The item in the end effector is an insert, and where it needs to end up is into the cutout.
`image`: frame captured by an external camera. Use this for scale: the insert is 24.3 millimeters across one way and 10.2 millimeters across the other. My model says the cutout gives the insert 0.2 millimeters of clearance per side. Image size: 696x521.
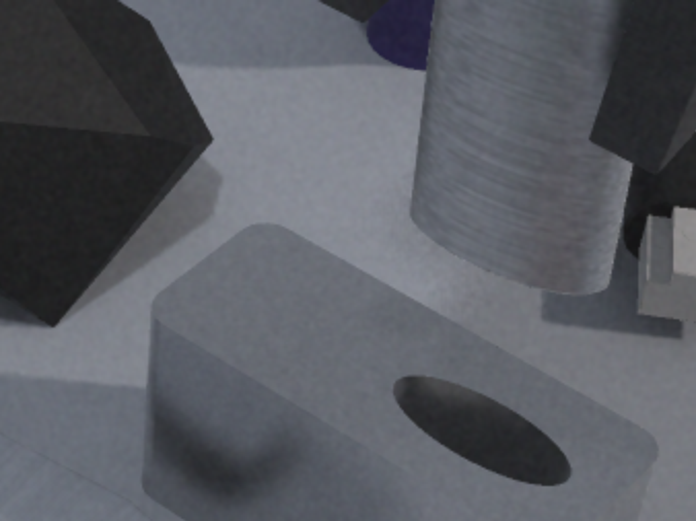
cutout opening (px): (480, 429)
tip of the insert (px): (506, 254)
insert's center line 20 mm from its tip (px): (530, 100)
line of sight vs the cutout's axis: 46°
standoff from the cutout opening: 27 mm
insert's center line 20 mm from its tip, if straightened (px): (537, 106)
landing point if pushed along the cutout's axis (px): (469, 429)
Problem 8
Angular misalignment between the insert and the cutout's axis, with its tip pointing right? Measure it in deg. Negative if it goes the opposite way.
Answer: 2
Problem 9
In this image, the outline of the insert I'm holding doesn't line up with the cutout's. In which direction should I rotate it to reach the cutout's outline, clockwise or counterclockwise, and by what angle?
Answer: Clockwise, 4°.
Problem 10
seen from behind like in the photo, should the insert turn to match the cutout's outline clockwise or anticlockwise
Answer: clockwise
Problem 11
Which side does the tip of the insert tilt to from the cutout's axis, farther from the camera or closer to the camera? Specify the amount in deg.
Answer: 3° closer
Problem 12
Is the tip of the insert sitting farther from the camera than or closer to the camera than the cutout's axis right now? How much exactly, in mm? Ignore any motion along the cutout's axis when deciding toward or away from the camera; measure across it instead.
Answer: 0 mm
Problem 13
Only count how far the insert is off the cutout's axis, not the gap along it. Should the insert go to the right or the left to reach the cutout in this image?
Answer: The right
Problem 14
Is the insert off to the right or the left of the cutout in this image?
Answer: The left
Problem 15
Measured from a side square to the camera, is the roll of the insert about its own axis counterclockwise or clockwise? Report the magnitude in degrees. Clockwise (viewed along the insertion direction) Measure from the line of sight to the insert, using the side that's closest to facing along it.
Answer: 24° clockwise
